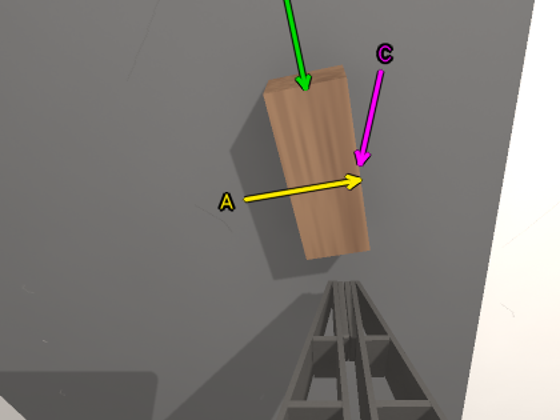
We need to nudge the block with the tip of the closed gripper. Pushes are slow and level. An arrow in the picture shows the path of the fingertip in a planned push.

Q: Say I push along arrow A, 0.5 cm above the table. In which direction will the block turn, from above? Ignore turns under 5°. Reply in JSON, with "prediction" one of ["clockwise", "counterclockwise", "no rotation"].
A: {"prediction": "counterclockwise"}
